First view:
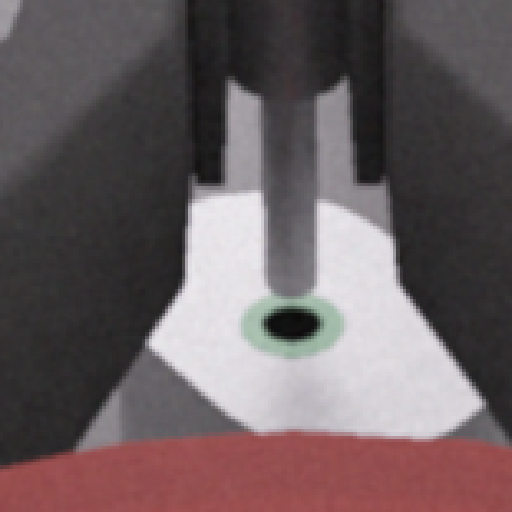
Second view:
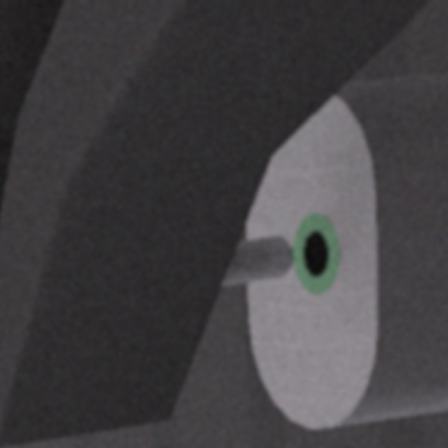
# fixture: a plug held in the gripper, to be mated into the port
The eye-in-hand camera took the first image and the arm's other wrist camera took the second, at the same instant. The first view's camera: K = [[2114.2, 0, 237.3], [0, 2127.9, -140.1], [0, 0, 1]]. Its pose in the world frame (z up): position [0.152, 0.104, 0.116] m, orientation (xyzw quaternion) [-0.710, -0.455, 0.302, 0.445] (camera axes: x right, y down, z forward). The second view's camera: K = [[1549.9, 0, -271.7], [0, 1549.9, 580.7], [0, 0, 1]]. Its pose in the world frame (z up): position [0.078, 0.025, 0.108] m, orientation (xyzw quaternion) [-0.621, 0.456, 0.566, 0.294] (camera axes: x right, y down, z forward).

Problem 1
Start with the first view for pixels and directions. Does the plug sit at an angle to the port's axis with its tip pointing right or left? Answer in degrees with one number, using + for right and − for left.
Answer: 0
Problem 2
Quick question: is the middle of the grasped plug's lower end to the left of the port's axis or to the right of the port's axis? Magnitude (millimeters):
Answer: 0.0 mm
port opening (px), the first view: [292, 324]
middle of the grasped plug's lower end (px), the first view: [291, 288]
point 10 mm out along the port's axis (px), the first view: [290, 208]
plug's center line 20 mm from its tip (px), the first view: [287, 44]
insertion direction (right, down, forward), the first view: [0.02, 0.91, 0.42]
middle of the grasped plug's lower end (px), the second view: [285, 256]
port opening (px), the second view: [316, 254]
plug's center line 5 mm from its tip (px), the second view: [238, 262]
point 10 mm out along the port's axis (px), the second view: [221, 265]
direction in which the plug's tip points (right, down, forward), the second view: [0.97, -0.15, 0.19]
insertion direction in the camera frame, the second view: [0.97, -0.15, 0.19]
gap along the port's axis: 3.3 mm
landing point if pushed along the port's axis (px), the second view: [316, 252]
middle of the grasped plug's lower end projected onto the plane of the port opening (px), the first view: [292, 326]
